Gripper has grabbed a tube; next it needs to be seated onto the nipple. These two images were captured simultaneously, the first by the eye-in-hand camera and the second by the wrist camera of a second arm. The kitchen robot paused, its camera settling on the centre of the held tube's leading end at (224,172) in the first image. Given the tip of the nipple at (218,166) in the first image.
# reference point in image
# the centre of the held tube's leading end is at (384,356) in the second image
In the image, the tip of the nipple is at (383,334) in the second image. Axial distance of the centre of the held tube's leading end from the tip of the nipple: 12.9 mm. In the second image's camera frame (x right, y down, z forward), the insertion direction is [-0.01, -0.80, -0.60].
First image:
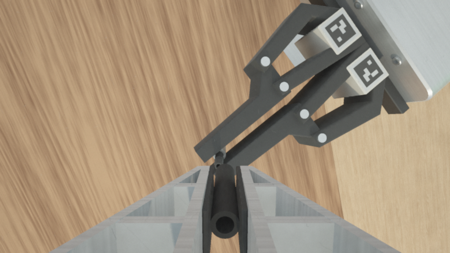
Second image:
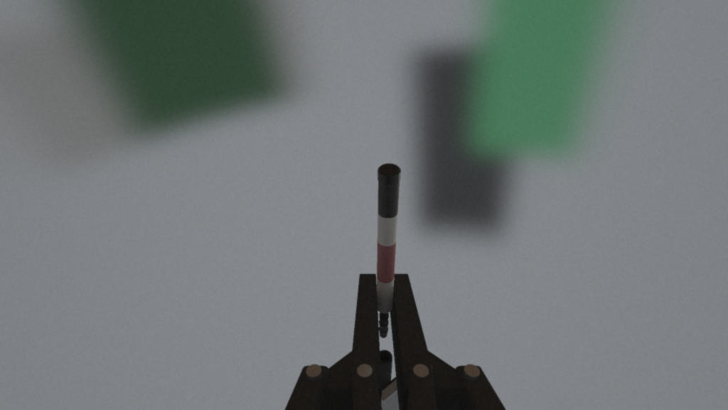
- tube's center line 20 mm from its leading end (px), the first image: (224,191)
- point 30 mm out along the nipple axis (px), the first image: (216,192)
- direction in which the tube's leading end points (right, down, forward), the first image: [0.00, -0.15, 0.99]
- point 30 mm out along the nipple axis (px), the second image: (382,369)
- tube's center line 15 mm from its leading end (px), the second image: (383,373)
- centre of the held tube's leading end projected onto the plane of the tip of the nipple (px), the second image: (385,340)
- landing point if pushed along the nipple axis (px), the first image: (224,163)
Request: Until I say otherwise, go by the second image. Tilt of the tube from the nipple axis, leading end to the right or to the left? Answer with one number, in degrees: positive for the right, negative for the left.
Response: 0
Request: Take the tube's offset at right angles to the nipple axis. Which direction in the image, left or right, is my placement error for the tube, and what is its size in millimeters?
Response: Right, 1.0 mm
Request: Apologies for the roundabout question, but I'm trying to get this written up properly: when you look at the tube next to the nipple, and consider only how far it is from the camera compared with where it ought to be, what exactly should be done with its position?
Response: Move it farther from the camera
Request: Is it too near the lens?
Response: Yes
